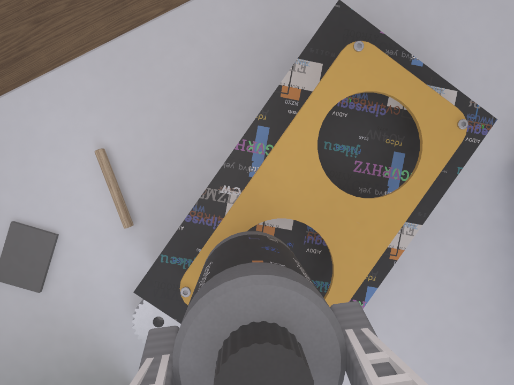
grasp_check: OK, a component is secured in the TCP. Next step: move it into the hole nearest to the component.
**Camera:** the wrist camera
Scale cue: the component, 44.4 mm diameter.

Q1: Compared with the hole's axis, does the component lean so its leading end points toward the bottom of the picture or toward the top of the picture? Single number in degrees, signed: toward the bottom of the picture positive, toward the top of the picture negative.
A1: 0
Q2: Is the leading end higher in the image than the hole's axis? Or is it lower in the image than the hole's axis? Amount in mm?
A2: Higher, 1 mm
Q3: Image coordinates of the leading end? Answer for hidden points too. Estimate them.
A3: (251, 279)
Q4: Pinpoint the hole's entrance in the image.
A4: (281, 271)
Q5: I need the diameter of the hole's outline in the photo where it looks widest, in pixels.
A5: 106 px
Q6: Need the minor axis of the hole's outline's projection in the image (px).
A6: 104 px
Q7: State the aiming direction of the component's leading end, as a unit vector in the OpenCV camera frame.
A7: [-0.05, -0.05, 1.00]
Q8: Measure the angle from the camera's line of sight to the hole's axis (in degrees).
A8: 16°
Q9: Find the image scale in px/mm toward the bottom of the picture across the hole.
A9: 2.0
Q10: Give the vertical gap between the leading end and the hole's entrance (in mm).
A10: 16 mm
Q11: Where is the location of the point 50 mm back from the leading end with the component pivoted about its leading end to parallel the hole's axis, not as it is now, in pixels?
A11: (256, 322)
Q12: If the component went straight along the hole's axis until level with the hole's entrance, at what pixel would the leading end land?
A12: (250, 270)
